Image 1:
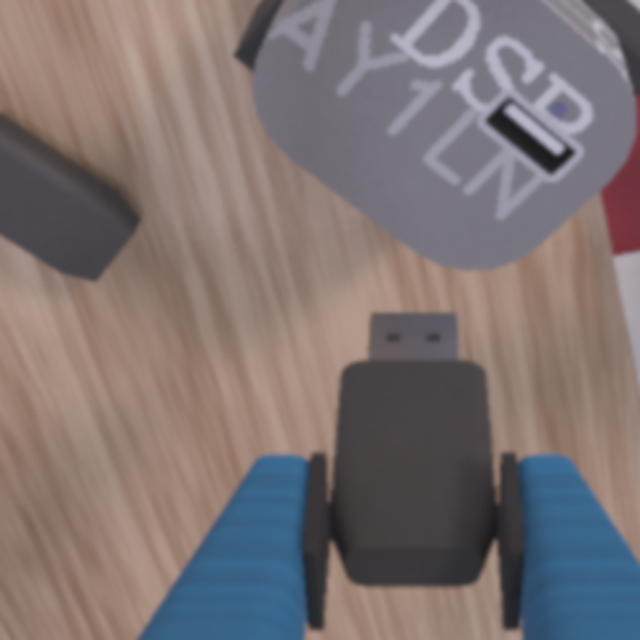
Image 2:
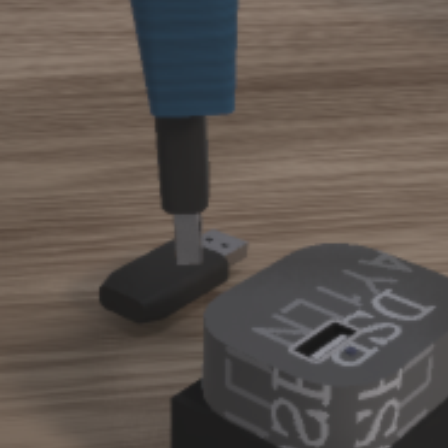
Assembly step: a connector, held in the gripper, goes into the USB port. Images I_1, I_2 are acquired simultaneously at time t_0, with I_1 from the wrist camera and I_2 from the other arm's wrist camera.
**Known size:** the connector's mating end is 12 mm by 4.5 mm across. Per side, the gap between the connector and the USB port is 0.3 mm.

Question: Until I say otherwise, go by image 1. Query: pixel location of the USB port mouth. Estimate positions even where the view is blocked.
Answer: (530, 136)

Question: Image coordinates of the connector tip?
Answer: (413, 324)

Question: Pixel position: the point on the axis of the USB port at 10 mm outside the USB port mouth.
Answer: (533, 171)

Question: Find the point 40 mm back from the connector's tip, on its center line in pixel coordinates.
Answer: (413, 551)

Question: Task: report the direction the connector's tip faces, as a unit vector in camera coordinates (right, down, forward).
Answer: [0.00, -0.59, 0.81]

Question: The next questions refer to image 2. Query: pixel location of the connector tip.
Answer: (189, 248)

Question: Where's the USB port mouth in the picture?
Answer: (325, 340)

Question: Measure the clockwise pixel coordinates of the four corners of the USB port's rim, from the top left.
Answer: (292, 350), (334, 321), (357, 331), (316, 361)

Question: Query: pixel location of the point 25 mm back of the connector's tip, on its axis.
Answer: (181, 124)

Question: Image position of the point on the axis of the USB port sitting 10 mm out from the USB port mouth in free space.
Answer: (328, 291)

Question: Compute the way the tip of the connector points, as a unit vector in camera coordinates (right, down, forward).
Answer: [0.04, 0.89, 0.45]

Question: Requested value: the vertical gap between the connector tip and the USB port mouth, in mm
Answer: 9.9 mm

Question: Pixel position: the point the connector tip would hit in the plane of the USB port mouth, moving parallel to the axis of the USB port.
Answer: (189, 295)

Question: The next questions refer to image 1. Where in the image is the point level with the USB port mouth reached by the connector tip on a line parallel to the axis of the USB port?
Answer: (416, 285)

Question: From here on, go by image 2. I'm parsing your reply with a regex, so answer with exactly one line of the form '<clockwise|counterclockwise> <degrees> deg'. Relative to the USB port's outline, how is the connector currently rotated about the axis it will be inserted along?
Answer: counterclockwise 40.0 deg

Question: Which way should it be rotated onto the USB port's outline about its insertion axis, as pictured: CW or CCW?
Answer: CW

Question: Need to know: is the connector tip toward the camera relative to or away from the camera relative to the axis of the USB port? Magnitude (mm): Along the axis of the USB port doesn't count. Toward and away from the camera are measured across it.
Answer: Away, 13.9 mm

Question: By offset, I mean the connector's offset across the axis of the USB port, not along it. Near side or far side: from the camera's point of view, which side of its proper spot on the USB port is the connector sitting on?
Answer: Far side

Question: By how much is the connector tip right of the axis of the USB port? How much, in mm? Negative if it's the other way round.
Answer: -24.7

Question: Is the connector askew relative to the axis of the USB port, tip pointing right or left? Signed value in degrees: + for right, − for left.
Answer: 3.4

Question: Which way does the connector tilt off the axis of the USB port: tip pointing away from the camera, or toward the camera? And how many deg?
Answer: Away, 3.0 degrees

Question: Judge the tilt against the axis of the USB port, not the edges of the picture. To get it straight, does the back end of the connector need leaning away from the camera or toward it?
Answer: Away from the camera
